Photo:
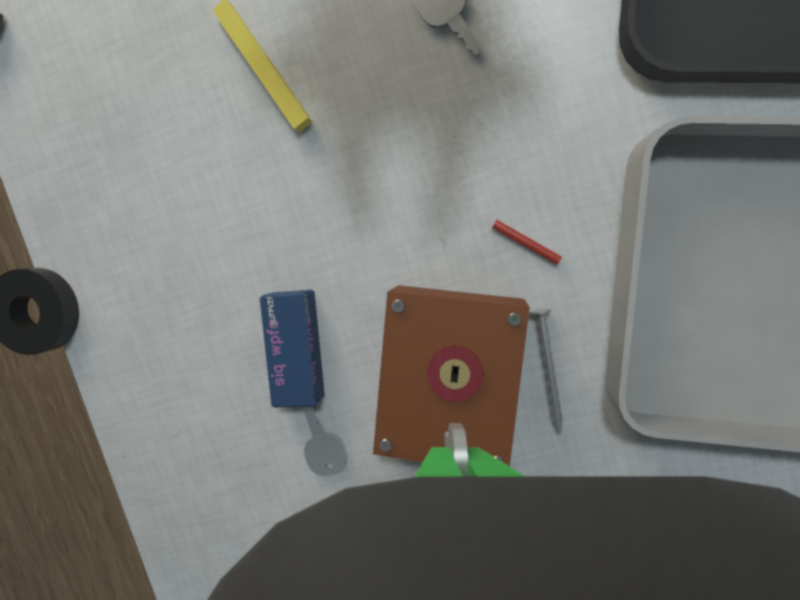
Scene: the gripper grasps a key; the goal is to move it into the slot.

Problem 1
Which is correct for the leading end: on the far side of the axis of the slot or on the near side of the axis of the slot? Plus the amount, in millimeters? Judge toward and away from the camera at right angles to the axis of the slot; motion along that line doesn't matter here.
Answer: 11.6 mm to the far side

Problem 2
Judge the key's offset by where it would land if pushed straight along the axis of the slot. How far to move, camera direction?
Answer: 11.6 mm toward the camera.
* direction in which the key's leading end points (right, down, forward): [0.00, 0.00, 1.00]
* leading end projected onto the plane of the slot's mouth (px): (454, 401)
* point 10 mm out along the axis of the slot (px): (453, 380)

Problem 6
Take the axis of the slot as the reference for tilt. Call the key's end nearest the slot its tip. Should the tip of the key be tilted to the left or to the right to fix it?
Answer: The tip should be tilted to the right.

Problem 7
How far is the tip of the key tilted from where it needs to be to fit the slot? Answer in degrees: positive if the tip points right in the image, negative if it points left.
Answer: -8°

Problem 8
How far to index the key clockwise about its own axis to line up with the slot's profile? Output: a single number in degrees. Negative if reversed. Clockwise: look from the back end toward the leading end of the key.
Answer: 6

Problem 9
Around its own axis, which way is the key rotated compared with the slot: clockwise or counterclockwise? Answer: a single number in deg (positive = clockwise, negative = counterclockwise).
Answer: -6

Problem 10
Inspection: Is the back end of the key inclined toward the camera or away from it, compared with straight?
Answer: The back end is inclined 8° toward the camera.
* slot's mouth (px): (454, 374)
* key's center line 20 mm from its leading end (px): (453, 452)
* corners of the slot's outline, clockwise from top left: (451, 365), (459, 366), (457, 383), (450, 382)
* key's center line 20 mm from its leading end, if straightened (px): (443, 460)
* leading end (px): (447, 435)
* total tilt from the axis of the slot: 11°
